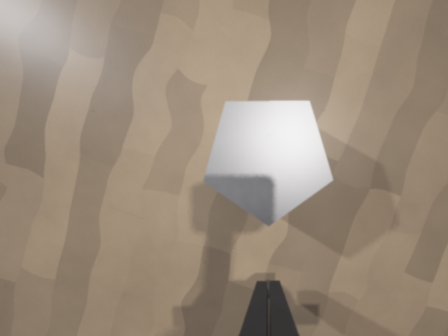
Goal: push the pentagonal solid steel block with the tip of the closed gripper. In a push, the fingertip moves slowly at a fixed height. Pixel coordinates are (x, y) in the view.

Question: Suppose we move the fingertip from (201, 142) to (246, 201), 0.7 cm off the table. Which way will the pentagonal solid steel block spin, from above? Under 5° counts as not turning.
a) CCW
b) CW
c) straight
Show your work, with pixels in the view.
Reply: In the view, it goes mostly down.
The center of mass is at (267, 160).
The push's line passes left of the center of mass.
Pushing down, left of the center of mass, turns it counterclockwise.
Answer: a
